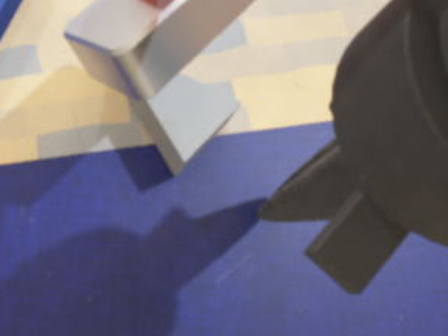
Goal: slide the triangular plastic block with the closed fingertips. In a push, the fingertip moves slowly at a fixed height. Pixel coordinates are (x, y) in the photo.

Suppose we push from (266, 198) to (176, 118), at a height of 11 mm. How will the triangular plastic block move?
It slides along with almost no turn.
